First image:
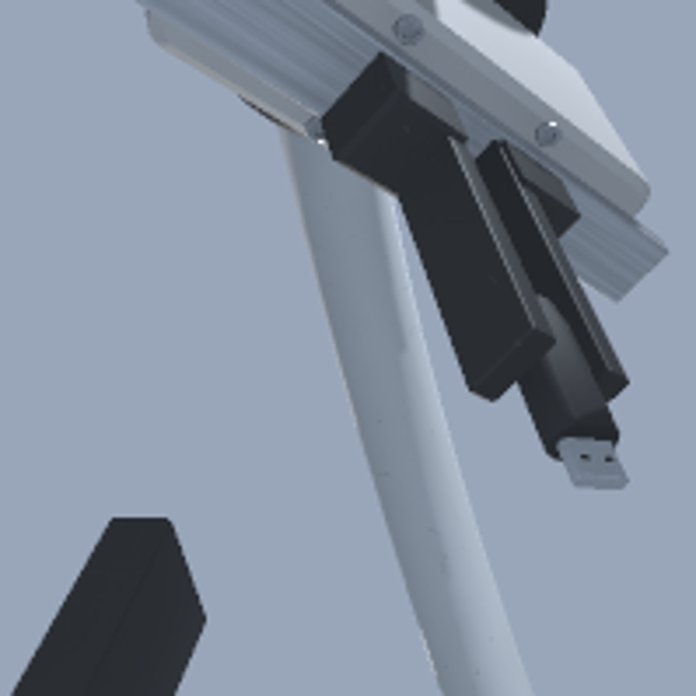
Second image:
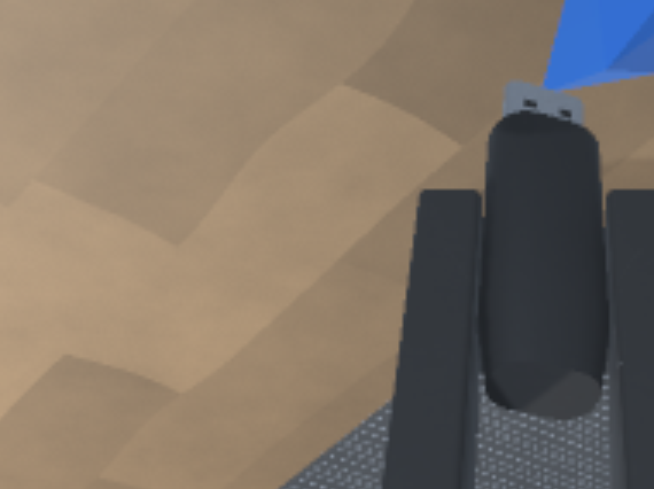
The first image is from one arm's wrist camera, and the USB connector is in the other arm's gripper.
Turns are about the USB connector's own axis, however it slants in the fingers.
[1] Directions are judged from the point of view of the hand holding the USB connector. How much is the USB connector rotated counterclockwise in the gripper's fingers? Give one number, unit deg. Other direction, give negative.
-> -20

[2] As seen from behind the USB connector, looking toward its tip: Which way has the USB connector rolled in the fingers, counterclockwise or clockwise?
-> Clockwise

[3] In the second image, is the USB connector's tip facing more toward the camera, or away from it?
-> Away

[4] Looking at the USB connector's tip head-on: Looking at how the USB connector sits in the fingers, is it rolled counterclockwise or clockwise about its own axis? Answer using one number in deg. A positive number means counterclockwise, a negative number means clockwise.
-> 20
